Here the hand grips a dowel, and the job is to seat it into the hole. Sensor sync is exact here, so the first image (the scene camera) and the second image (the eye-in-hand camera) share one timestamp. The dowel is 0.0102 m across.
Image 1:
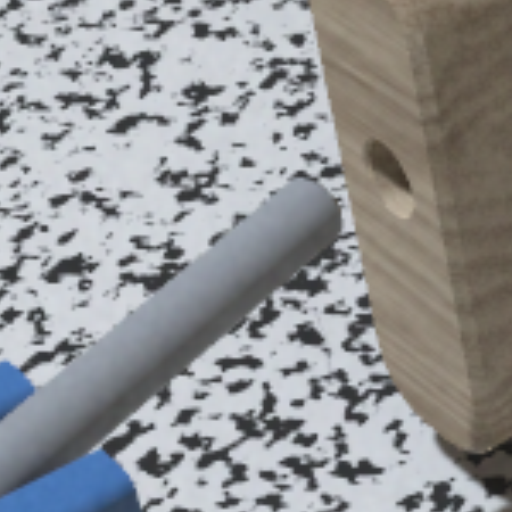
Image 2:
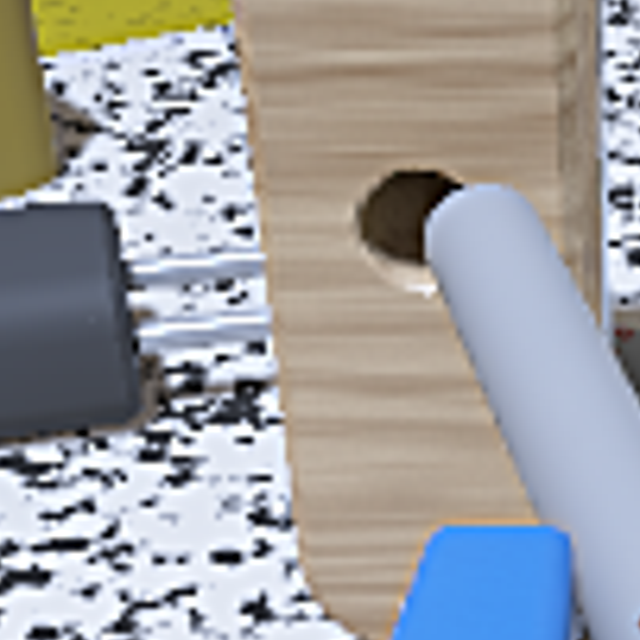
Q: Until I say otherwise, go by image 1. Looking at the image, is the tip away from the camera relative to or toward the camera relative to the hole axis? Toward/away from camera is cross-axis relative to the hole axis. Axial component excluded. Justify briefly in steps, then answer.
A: Image 1: tip at [320, 203], hole at [388, 178]
Image 2: tip at [479, 233], hole at [422, 230]
Let g be the gap along the axis, d the offset away from image 1's camera, and s the offset downward in image 1
s ≈ -1.2 mm
In image 1 it looks 9.9 mm out along the axis: 0.92 g + 0.39 d = 9.9
In image 2 it looks 4.7 mm across the axis (right is positive): -0.6 d + 0.8 s = 4.7
Solving: g = 14.8 mm, d = -9.4 mm
Answer: Toward

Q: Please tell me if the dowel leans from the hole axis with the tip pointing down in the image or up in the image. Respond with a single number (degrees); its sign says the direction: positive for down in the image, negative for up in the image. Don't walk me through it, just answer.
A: -11

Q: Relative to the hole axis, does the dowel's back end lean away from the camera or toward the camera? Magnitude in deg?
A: 12° toward
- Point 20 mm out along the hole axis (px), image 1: [270, 238]
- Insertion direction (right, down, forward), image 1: [0.77, -0.40, 0.50]
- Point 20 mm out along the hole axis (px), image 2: [397, 332]
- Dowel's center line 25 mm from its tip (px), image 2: [549, 377]
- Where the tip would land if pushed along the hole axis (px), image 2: [492, 163]
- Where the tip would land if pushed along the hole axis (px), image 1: [407, 159]

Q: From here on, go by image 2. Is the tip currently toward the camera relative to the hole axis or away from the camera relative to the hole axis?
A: Toward
